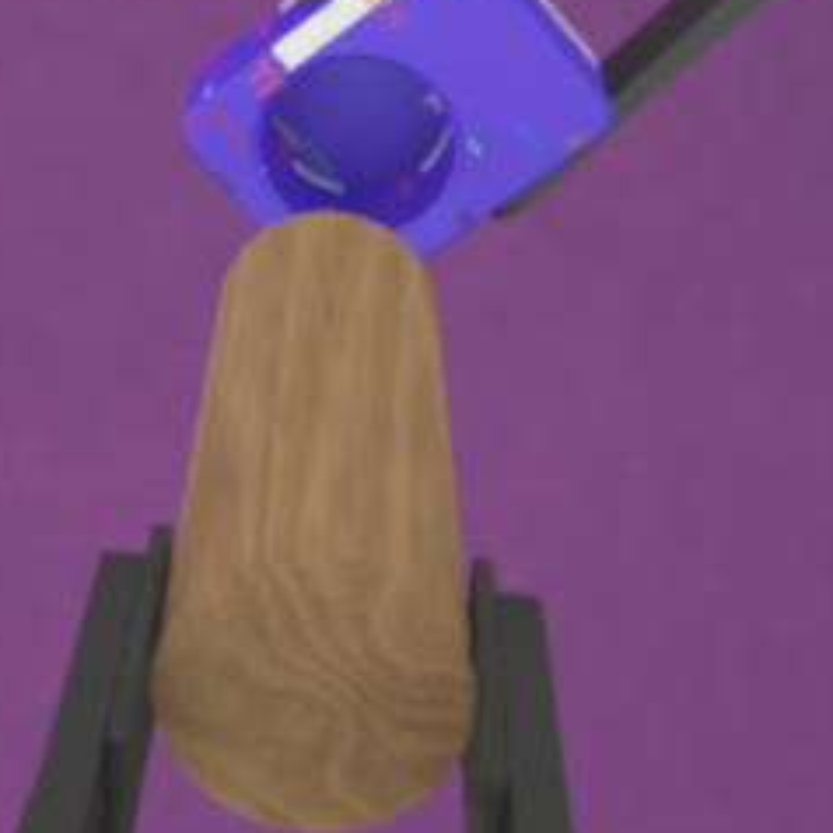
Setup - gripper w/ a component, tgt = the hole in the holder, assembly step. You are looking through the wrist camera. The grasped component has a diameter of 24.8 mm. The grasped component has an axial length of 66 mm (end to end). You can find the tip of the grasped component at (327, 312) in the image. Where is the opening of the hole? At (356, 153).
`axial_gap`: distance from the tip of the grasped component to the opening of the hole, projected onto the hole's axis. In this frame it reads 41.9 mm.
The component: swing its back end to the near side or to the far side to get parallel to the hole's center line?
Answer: far side
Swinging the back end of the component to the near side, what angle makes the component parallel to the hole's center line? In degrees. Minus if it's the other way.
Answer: -4
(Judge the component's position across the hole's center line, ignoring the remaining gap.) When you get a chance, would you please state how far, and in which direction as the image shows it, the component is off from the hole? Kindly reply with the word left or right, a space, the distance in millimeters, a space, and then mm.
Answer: left 2.1 mm
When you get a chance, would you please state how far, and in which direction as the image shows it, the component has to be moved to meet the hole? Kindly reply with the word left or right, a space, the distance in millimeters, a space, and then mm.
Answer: right 2.1 mm
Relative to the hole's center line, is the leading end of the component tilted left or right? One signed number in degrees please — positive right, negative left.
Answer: -1
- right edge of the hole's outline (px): (454, 161)
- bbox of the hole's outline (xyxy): [260, 62, 454, 241]
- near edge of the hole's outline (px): (363, 63)
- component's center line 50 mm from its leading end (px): (317, 569)
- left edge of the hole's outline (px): (260, 145)
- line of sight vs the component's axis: 26 degrees
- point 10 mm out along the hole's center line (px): (354, 184)
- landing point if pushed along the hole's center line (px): (340, 160)
